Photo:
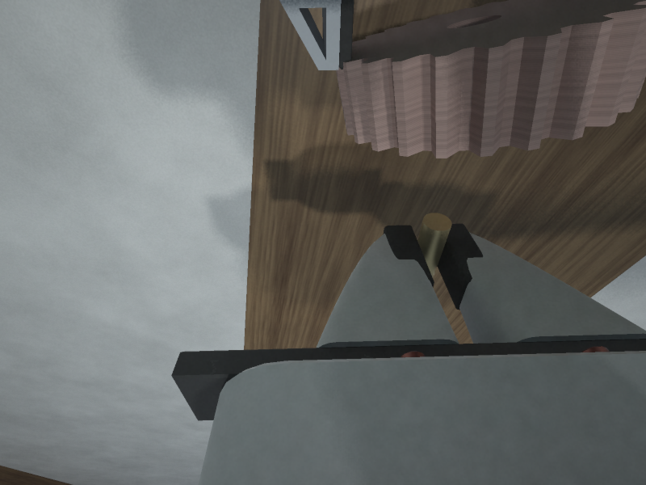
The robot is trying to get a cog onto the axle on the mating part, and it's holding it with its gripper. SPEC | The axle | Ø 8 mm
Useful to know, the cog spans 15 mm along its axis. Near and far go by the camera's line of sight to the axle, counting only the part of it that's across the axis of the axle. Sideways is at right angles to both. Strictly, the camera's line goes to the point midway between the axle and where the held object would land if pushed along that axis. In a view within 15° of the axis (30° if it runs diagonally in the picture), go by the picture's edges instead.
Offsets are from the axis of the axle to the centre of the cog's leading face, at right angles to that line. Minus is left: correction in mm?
1.0 mm

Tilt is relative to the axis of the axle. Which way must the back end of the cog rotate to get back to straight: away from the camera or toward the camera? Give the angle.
Toward the camera, 2°

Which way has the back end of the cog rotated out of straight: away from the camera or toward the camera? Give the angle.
Away from the camera, 2°

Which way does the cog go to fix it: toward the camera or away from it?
Toward the camera, 1.6 mm.

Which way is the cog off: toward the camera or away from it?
Away from the camera, 1.6 mm.

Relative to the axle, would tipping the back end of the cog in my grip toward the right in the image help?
Yes

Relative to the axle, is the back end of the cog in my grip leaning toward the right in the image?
No
